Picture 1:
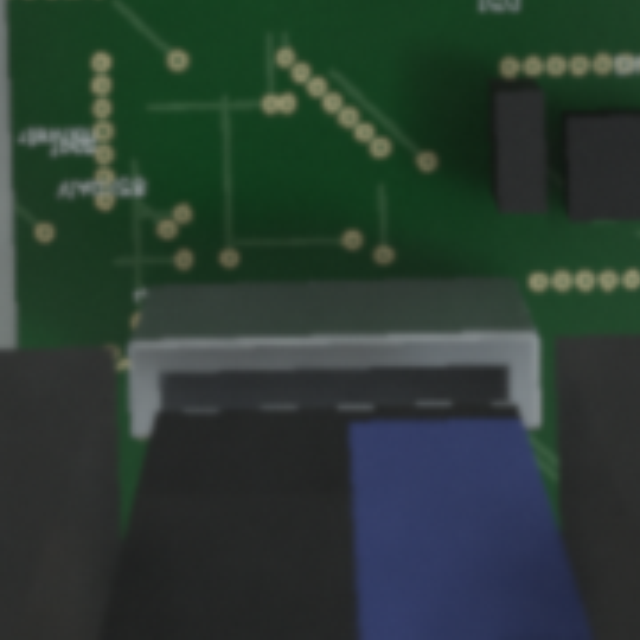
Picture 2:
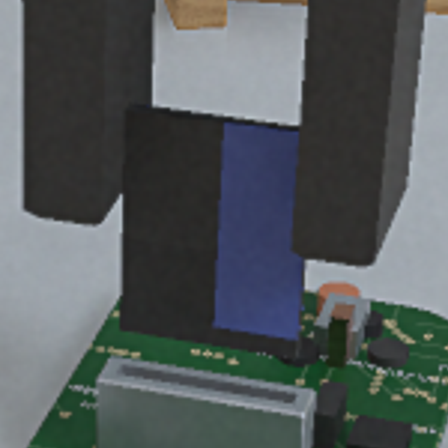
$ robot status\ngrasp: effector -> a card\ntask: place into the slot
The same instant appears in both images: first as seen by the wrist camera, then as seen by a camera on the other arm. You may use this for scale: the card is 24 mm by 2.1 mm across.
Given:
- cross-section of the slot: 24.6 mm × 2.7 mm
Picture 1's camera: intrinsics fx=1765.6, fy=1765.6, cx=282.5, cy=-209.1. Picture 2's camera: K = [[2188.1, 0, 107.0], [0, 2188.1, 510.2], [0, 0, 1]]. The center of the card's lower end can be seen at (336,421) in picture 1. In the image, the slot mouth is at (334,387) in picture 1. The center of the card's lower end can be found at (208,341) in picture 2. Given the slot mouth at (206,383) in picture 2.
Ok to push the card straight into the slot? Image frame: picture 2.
Yes. It's lined up and straight, so guide it straight in.
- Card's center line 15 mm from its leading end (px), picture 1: (339,517)
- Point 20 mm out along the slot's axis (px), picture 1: (337,505)
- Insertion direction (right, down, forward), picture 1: [0.02, -0.01, 1.00]
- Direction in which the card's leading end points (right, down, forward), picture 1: [0.02, -0.01, 1.00]
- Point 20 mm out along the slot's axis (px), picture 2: (212,250)
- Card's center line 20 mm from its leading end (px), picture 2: (215,205)
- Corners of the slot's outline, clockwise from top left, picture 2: (120,364), (298,393), (293,403), (115,373)
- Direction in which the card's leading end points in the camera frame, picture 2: [-0.02, 0.82, 0.57]
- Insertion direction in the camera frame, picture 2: [-0.02, 0.82, 0.57]
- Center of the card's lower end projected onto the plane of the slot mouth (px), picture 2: (206,384)
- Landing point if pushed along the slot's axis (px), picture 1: (335,387)
